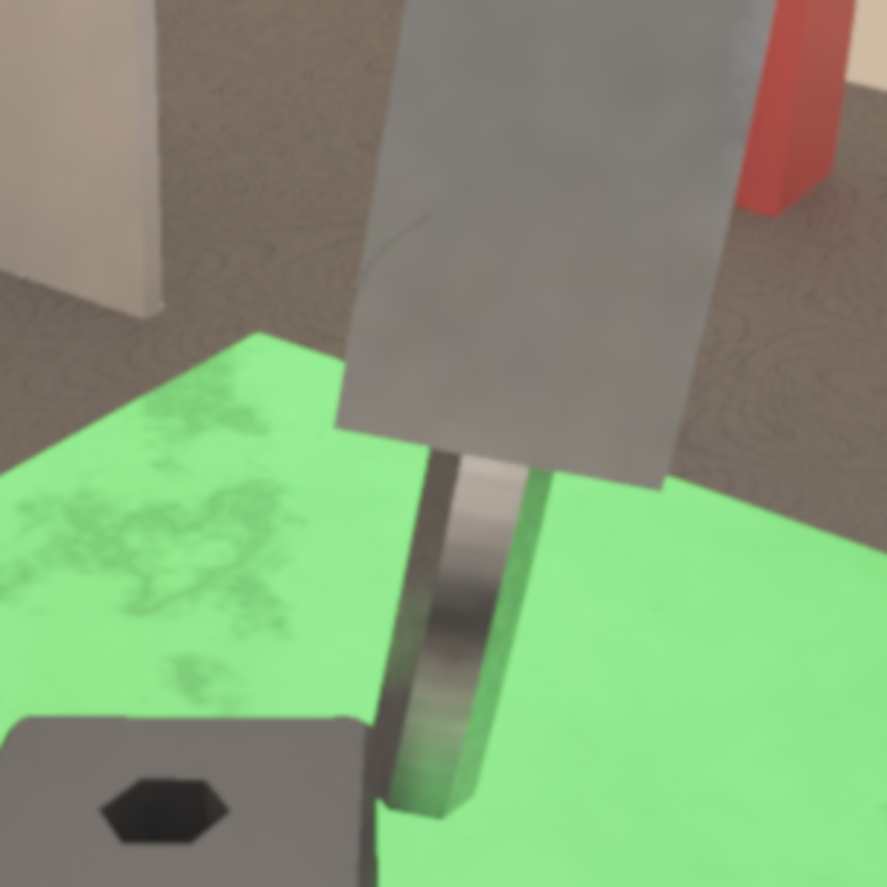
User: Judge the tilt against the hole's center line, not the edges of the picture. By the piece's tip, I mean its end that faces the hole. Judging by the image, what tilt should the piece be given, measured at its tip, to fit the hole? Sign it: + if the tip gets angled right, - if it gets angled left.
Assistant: 11.3°
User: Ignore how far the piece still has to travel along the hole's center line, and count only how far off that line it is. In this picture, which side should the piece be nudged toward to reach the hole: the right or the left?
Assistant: It should be nudged toward the left.
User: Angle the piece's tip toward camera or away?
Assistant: toward
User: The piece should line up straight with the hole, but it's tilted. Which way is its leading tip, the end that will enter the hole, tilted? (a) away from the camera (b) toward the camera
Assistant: a
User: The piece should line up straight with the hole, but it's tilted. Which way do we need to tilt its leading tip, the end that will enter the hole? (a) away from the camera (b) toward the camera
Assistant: b
